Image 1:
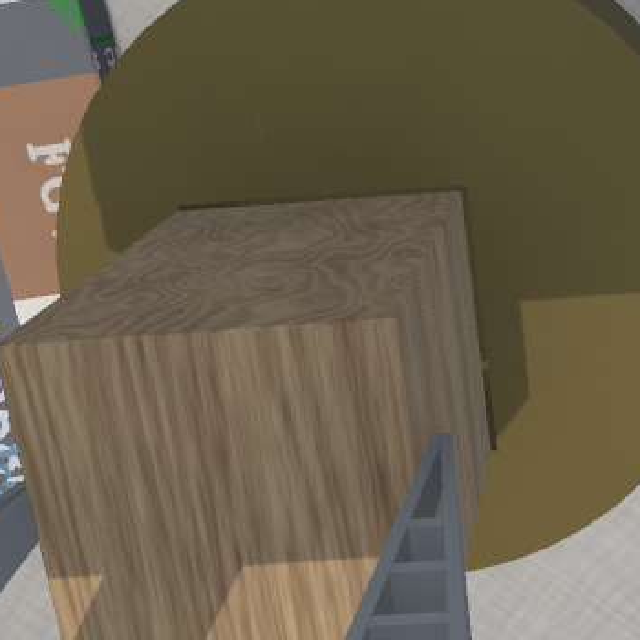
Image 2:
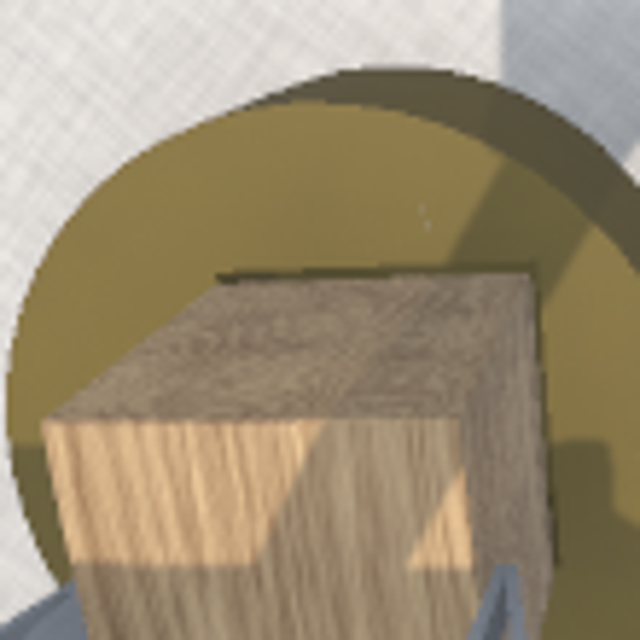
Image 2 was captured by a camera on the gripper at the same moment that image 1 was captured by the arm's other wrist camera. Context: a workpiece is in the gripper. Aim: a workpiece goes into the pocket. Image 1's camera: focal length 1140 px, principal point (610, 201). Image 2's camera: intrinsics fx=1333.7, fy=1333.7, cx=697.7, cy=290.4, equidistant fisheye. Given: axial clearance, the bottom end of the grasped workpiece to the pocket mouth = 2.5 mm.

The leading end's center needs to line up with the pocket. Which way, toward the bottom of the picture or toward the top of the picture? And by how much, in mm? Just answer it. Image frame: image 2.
Up, 0.5 mm
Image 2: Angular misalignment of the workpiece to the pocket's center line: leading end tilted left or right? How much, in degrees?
0°
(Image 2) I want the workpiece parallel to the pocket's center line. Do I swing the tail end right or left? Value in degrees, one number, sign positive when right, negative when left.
0
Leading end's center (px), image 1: (338, 333)
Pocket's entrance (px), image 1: (342, 331)
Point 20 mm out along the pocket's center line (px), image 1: (317, 370)
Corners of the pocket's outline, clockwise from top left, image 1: (177, 205), (467, 184), (497, 450), (225, 468)
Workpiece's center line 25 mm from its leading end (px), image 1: (307, 385)
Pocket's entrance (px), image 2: (388, 424)
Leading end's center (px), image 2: (385, 431)
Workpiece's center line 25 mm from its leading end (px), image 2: (351, 487)
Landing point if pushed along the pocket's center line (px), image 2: (388, 426)
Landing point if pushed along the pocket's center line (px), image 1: (341, 329)
